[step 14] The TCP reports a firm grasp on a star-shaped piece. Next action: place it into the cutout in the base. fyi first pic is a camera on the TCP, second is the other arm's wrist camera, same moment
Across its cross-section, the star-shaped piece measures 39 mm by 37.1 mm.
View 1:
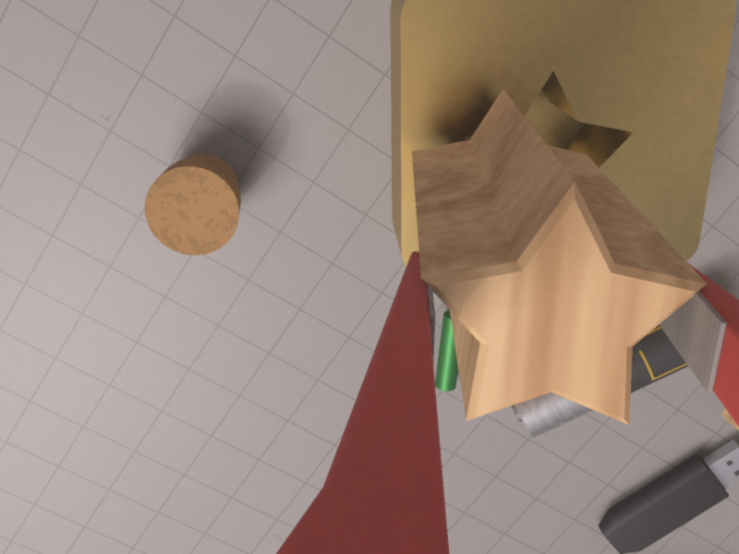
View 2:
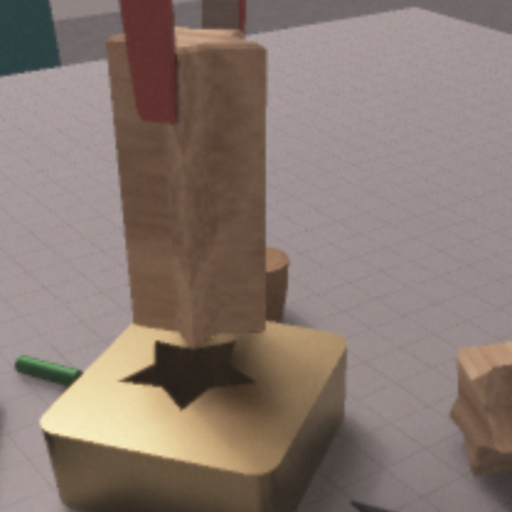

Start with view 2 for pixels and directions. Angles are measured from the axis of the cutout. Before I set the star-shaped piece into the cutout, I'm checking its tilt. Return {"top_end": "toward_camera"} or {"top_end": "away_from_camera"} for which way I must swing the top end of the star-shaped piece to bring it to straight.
{"top_end": "toward_camera"}
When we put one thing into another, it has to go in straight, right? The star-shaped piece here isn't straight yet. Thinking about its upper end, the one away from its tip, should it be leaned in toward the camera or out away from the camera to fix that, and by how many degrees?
In toward the camera, 5 degrees.
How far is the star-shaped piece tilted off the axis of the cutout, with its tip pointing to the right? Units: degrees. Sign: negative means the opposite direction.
-3
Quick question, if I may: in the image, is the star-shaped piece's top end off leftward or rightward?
It is off 3° rightward.
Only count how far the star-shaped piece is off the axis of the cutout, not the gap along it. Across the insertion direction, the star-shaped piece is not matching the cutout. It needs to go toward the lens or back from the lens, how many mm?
Toward the lens, 13.0 mm.
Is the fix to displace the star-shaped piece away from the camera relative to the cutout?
No
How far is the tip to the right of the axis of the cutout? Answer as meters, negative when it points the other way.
+0.0052
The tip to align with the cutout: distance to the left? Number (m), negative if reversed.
+0.0052
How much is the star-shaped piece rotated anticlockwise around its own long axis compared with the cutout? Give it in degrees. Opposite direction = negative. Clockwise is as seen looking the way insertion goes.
-2
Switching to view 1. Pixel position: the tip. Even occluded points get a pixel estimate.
(496, 178)
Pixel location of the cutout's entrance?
(546, 162)
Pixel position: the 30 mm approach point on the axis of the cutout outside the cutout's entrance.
(586, 200)
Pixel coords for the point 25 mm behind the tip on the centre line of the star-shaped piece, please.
(511, 213)
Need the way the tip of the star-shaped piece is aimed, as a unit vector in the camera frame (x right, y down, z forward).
[0.03, -0.38, 0.92]
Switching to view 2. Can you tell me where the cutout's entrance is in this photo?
(189, 370)
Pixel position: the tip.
(202, 321)
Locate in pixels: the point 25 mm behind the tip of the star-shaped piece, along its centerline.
(198, 239)
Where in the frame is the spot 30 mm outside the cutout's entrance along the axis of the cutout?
(179, 275)
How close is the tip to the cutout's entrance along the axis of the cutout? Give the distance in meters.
0.0084 m
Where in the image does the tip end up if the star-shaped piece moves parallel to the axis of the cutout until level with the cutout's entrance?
(204, 346)
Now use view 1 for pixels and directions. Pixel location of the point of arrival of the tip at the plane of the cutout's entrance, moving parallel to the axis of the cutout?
(488, 169)
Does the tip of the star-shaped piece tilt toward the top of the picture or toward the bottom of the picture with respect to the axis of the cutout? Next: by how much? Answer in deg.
0°
